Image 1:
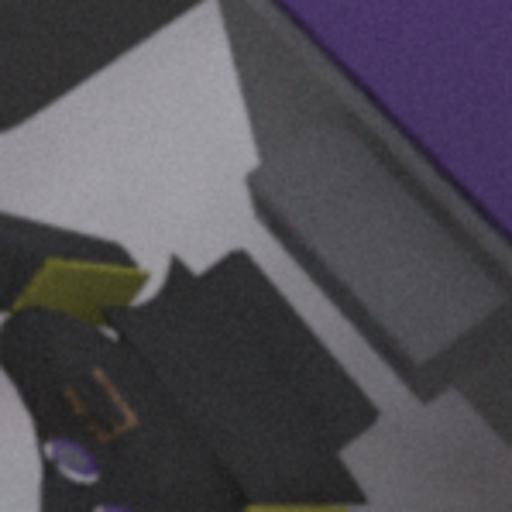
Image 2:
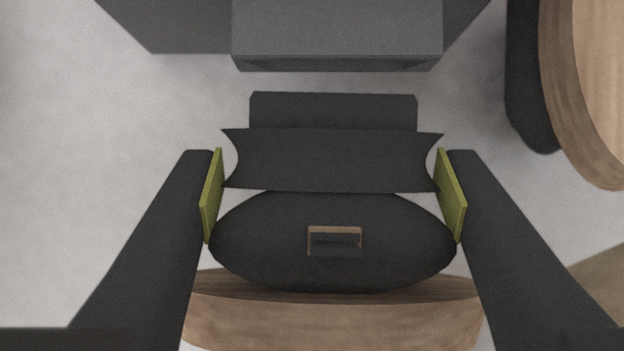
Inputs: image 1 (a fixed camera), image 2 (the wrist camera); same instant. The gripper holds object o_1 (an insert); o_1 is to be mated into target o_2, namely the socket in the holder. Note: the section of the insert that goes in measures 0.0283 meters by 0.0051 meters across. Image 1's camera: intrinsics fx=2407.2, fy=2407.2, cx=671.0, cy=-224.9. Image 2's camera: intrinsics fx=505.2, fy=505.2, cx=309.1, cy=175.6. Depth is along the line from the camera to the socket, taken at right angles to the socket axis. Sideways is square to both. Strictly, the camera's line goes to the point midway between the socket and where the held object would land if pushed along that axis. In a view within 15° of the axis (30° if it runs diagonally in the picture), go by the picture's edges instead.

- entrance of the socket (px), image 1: (331, 288)
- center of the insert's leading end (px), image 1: (315, 338)
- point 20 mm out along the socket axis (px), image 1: (176, 399)
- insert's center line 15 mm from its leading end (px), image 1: (202, 424)
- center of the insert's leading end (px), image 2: (333, 94)
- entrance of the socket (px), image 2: (335, 65)
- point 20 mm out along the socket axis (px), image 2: (335, 191)
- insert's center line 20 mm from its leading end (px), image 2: (330, 209)
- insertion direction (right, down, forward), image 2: [0.00, -1.00, 0.05]
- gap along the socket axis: 3.2 mm
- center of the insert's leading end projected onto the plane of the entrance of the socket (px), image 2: (333, 76)
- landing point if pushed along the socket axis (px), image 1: (339, 321)

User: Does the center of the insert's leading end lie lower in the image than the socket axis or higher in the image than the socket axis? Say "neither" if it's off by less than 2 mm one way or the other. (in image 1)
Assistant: lower

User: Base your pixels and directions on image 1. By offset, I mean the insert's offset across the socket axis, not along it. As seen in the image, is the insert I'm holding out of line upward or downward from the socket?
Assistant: downward

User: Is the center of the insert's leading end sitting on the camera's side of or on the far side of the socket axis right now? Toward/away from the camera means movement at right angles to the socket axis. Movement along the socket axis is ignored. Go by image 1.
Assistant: far side

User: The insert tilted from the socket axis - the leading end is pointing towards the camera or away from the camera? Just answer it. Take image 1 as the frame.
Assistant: towards

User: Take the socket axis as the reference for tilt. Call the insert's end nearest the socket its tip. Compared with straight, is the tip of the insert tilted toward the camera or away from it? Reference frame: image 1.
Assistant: The tip is tilted 5° toward the camera.
